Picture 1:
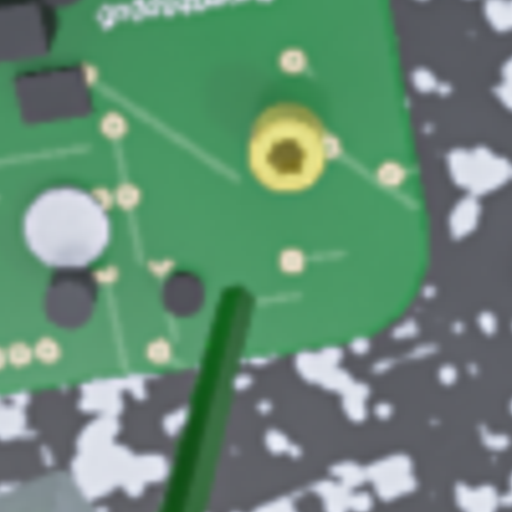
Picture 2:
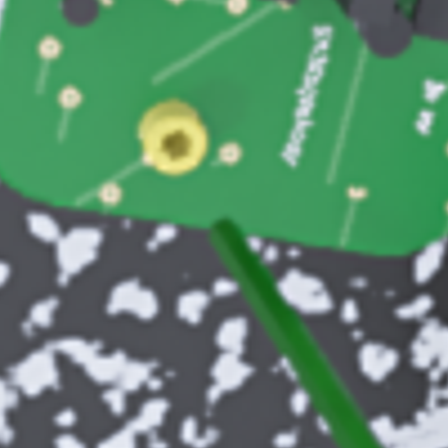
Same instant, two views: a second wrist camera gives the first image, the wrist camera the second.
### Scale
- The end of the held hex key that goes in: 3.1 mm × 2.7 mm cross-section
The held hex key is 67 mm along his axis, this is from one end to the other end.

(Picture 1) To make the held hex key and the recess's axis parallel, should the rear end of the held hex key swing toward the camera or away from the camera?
away
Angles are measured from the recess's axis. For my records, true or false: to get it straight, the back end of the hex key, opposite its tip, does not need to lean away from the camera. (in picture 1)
False
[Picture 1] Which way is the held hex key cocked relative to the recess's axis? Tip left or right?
right
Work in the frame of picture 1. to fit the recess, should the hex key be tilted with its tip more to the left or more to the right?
left
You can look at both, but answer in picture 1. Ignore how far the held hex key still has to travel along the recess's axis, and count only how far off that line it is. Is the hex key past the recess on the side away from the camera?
Yes
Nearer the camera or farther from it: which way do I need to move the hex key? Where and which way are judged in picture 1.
Nearer the camera.
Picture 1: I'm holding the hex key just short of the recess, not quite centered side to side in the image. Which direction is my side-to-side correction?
Rightward.
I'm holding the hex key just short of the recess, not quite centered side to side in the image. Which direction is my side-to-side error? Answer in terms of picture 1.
Leftward.
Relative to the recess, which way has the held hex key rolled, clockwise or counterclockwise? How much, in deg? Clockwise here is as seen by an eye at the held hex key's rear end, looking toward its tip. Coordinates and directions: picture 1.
Hard to tell from this view: probably between 9° clockwise and 27° counterclockwise. A closer look or another angle would help.
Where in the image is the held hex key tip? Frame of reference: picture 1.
(236,301)
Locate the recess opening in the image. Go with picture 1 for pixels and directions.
(286,156)
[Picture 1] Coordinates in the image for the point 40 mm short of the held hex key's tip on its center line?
(186,493)
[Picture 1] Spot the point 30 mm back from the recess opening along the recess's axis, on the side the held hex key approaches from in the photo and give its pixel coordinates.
(275,293)
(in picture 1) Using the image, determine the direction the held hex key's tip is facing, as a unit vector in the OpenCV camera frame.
[0.09, -0.11, 0.99]
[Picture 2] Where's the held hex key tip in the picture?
(223,230)
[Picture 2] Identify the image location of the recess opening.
(176,145)
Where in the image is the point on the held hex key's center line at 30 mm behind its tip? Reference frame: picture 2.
(319,380)
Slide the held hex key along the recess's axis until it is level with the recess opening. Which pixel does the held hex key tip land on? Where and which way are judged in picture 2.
(181,118)
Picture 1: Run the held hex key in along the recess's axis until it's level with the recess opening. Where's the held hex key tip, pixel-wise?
(252,164)
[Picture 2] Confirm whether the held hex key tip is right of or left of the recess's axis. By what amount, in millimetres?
right, 1.4 mm
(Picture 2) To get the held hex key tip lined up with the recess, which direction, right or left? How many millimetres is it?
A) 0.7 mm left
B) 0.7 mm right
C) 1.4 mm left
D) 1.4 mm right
C
